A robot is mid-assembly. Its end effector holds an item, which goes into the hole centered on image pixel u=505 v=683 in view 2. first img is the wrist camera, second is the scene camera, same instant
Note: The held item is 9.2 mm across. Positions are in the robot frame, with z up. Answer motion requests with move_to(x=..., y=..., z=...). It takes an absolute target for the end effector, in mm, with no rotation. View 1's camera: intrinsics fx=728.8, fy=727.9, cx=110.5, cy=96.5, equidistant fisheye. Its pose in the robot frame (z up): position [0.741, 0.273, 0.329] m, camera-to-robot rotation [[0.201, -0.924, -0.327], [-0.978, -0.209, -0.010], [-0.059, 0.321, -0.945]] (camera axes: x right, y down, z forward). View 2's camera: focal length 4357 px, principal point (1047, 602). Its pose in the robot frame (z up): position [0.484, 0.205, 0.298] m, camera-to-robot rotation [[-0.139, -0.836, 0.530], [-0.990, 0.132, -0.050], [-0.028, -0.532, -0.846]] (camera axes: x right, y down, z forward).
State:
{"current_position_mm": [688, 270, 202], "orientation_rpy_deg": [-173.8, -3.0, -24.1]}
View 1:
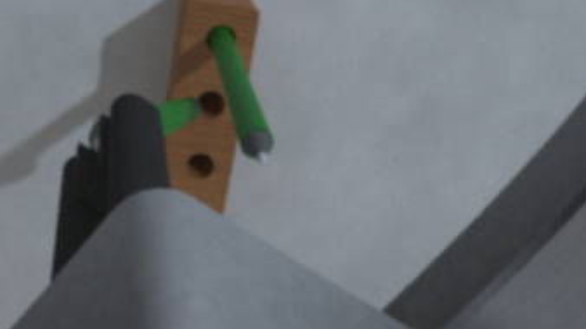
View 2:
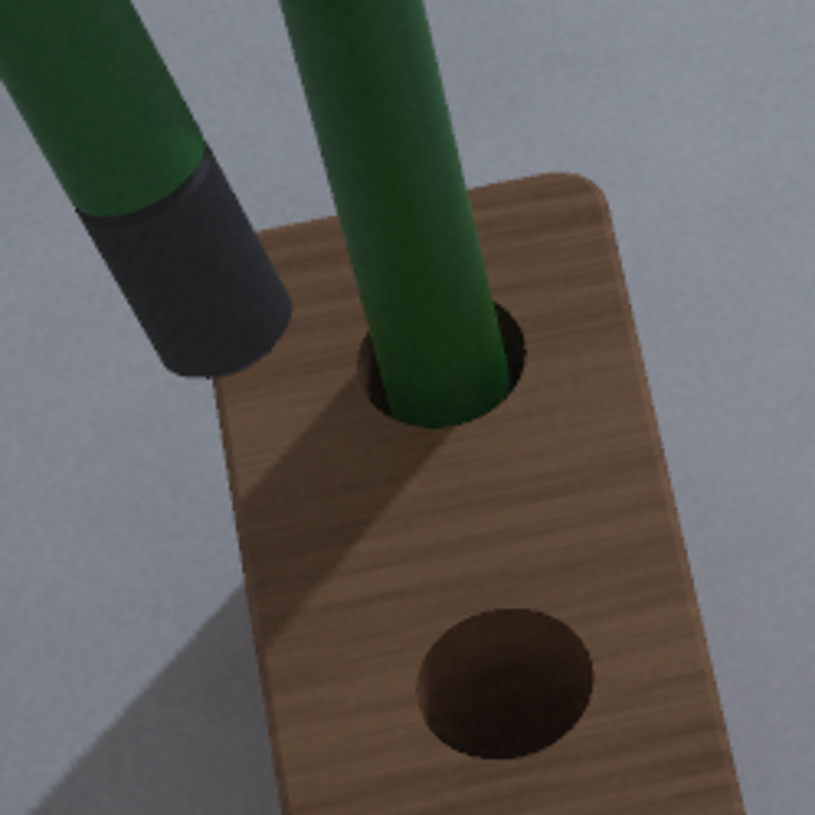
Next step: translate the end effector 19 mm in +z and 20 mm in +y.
move_to(x=688, y=290, z=221)
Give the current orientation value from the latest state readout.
[-173.8, -3.0, -24.1]
